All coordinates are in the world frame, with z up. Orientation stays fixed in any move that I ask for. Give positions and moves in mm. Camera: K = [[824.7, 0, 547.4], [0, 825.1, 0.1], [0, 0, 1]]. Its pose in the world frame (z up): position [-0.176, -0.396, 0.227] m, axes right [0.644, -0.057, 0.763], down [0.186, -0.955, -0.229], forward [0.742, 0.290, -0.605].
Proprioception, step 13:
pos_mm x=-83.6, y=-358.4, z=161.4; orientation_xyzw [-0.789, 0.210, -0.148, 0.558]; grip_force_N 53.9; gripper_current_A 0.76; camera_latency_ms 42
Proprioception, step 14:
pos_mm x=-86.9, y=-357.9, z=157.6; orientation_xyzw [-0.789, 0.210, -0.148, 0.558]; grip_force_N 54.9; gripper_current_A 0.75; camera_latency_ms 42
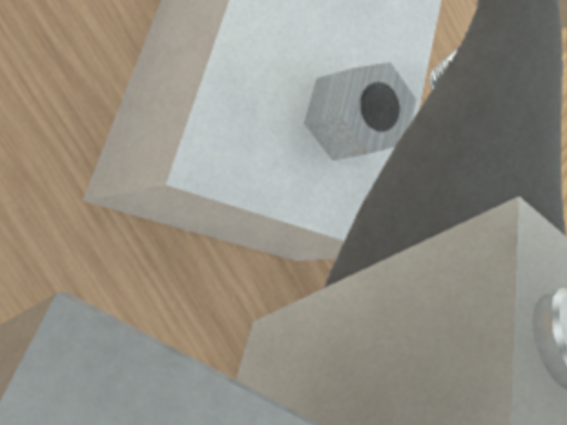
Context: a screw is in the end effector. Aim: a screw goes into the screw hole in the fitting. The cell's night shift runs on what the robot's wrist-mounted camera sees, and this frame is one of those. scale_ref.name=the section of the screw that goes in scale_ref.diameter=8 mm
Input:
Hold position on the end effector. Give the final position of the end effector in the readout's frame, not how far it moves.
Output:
x=-86.9, y=-357.9, z=157.6
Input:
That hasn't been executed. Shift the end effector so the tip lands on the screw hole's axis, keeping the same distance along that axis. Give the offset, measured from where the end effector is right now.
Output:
x=-6.0, y=-2.8, z=0.0
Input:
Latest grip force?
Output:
54.9 N
